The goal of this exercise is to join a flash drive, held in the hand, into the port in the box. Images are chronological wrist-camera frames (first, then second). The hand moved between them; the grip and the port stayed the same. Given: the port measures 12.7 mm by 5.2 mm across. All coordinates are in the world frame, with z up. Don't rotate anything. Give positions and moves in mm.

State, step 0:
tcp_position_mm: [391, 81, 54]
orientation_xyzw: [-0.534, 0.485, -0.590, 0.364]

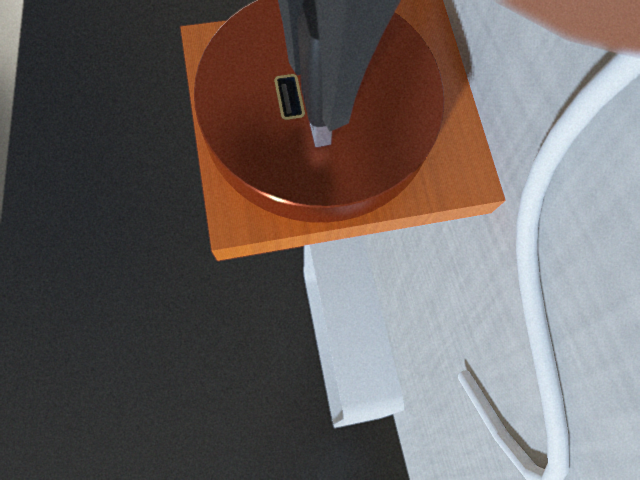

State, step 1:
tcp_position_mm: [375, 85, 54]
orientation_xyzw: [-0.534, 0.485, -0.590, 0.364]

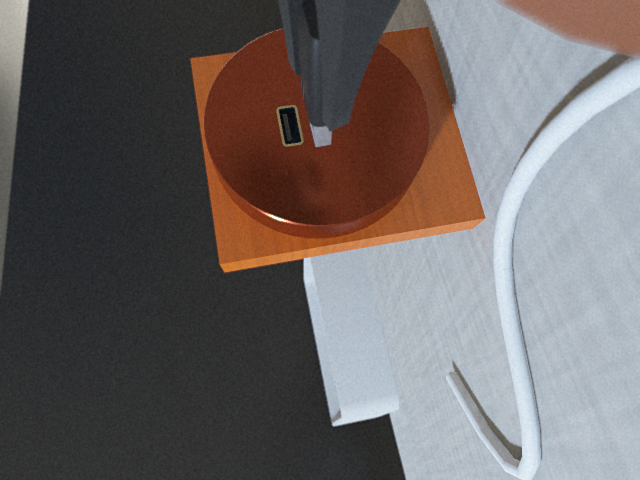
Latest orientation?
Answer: [-0.534, 0.485, -0.590, 0.364]
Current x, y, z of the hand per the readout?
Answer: [375, 85, 54]
